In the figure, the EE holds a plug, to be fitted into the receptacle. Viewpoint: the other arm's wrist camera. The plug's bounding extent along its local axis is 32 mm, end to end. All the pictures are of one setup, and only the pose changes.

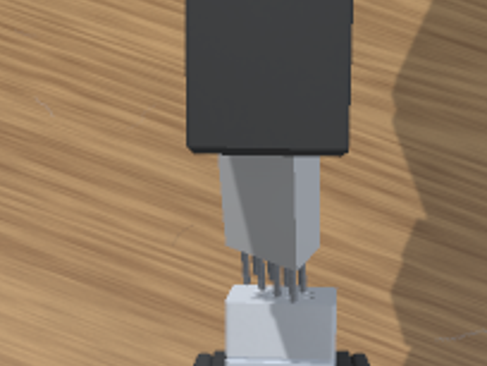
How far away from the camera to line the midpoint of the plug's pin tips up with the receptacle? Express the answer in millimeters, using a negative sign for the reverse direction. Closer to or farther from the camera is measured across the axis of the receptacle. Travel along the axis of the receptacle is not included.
4.4

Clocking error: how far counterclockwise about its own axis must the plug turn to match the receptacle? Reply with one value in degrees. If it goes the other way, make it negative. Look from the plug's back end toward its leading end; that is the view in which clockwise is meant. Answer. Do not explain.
28

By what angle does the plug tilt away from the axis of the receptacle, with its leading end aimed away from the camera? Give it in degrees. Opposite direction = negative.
27
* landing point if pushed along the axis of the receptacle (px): [274, 302]
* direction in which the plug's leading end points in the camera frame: [0.03, 0.77, 0.64]

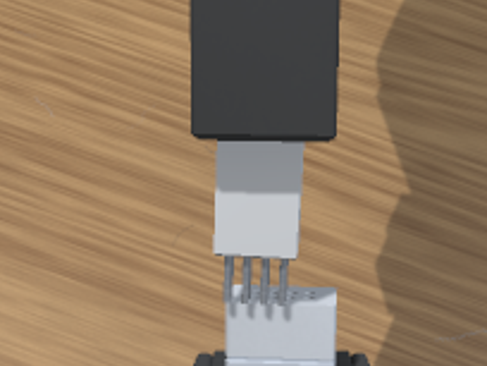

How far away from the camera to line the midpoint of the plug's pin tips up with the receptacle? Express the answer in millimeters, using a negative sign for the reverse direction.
5.1

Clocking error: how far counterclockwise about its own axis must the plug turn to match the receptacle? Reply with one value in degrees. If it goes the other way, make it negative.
0

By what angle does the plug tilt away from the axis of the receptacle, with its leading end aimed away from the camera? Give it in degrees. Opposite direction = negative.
1
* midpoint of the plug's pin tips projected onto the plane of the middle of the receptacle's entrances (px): [255, 303]
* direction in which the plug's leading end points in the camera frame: [-0.05, 0.97, 0.25]

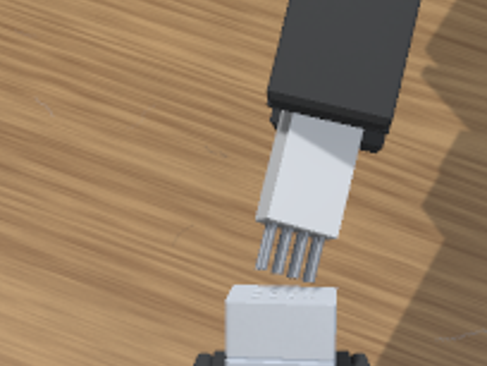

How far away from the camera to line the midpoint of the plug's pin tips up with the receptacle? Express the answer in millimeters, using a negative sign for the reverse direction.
-2.6

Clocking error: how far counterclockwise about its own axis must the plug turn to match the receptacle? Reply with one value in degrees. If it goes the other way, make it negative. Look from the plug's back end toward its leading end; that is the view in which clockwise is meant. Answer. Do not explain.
-21

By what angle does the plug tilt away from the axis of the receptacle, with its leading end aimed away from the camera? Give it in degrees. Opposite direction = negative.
-17
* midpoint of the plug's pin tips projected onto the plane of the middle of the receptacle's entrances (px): [284, 290]
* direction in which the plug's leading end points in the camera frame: [-0.24, 0.97, -0.07]

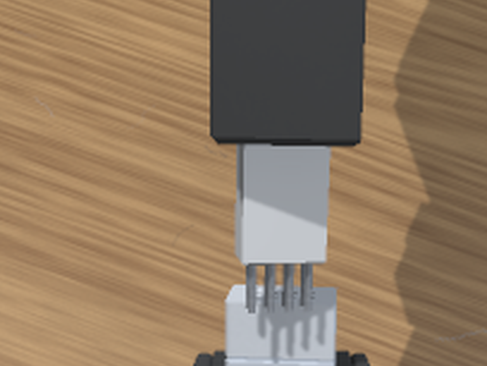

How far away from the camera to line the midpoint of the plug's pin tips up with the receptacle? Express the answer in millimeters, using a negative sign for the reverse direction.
8.7

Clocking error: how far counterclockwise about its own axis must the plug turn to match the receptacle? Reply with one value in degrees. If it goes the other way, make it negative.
-15

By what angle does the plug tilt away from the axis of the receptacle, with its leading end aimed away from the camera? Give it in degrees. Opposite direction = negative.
1
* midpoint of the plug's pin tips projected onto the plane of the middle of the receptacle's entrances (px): [278, 310]
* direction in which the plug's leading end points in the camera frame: [-0.03, 0.97, 0.25]

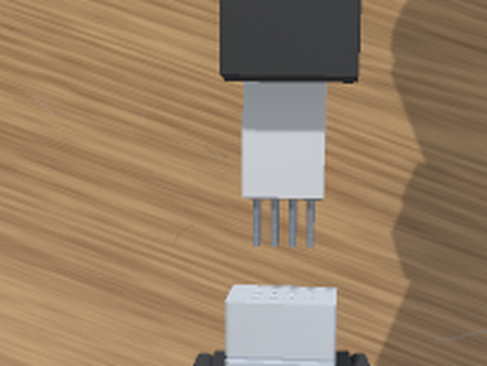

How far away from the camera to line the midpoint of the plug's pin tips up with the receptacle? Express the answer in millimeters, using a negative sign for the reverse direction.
0.0

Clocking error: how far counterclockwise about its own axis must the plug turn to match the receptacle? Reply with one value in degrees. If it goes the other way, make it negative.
0

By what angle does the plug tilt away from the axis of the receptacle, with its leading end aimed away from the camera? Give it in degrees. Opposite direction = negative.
0
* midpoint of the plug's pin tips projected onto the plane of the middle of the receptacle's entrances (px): [282, 294]
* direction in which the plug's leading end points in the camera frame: [-0.01, 0.97, 0.23]

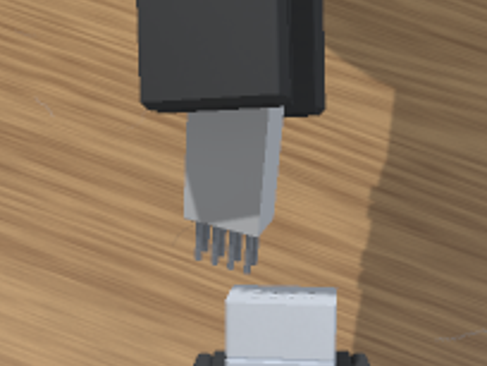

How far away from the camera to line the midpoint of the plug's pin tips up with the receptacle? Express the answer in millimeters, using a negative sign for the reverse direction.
-0.8

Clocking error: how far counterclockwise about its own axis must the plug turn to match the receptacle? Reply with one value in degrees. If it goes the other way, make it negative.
15

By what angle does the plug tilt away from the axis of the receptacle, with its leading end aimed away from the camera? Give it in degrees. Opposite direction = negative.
19
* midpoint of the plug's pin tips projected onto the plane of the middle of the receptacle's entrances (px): [225, 293]
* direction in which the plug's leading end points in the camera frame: [-0.09, 0.84, 0.53]

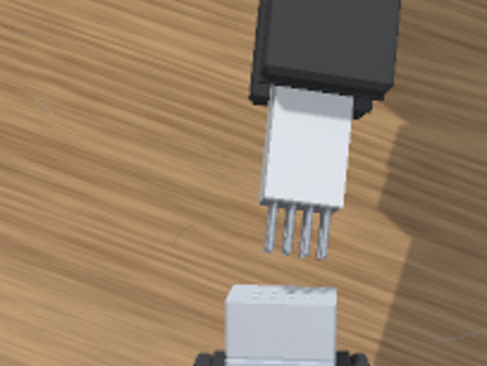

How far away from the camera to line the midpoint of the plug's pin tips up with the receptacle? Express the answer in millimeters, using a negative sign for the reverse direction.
2.0

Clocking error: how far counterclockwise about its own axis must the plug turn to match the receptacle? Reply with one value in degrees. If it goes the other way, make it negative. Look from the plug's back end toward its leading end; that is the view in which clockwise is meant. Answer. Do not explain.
-12

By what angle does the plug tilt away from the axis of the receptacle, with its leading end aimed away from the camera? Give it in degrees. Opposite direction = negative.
-19
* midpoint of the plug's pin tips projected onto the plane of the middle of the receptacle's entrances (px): [294, 298]
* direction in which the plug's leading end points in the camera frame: [-0.10, 0.99, -0.10]

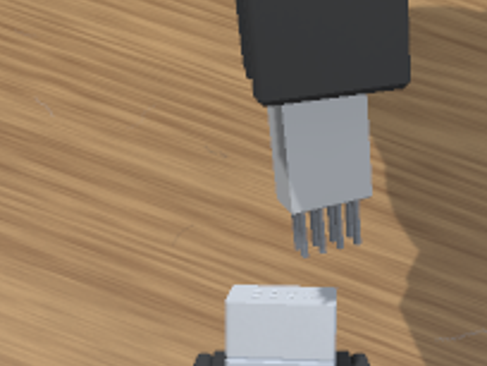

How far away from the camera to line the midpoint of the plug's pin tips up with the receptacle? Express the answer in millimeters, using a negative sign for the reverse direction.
6.8

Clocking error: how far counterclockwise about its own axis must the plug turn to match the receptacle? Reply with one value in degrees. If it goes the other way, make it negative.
-22

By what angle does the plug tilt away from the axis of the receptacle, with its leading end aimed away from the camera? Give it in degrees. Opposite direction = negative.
14
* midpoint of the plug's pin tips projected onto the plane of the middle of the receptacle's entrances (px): [326, 307]
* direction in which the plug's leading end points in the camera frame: [0.10, 0.89, 0.46]
